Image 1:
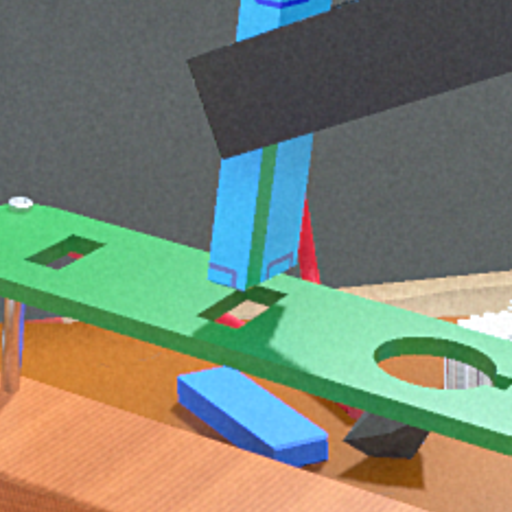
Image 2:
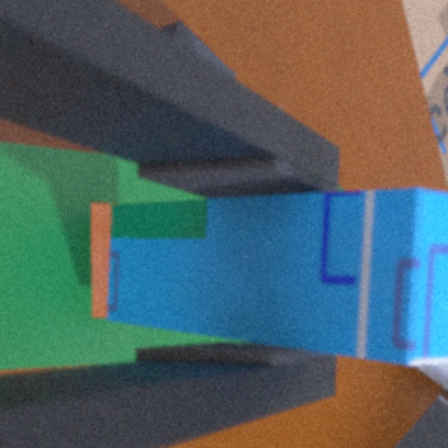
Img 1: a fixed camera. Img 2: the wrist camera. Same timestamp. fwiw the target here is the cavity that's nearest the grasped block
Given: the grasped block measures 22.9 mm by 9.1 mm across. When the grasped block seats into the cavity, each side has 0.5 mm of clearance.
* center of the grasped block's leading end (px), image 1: (251, 275)
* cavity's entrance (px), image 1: (242, 304)
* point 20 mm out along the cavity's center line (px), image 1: (251, 218)
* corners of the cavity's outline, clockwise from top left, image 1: (195, 315), (248, 282), (289, 294), (237, 328)
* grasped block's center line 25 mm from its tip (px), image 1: (266, 164)
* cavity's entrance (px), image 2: (113, 260)
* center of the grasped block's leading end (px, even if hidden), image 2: (127, 263)
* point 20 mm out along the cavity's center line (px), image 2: (167, 256)
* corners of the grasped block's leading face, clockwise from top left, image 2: (112, 208), (145, 211), (141, 316), (108, 316)
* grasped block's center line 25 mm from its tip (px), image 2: (199, 267)
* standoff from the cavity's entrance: 6.9 mm
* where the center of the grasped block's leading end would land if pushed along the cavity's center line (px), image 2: (109, 264)
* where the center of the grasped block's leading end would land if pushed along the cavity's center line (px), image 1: (248, 304)
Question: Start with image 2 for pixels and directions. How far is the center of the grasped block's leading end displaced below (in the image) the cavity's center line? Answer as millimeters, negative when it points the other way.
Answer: +0.9
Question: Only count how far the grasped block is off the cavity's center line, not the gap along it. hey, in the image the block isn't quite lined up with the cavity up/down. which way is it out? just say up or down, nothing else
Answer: down
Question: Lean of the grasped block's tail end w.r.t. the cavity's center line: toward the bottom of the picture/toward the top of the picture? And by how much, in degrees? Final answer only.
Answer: 3° down
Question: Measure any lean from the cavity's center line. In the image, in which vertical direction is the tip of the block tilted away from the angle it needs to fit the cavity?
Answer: Up
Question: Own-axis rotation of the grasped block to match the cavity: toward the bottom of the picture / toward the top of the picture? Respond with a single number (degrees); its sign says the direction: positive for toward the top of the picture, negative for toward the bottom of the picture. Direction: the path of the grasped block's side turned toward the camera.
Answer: -1
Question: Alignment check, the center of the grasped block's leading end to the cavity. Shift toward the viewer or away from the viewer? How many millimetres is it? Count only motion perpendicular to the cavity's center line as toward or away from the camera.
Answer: 1.0 mm away
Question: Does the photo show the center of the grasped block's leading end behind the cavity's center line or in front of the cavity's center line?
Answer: in front
